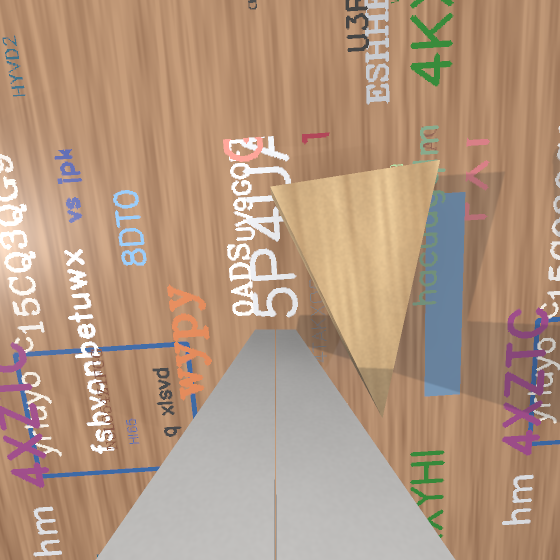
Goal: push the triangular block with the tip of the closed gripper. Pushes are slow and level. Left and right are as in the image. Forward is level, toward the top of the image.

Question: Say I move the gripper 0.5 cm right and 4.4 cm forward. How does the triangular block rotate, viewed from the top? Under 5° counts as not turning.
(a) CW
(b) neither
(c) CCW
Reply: a
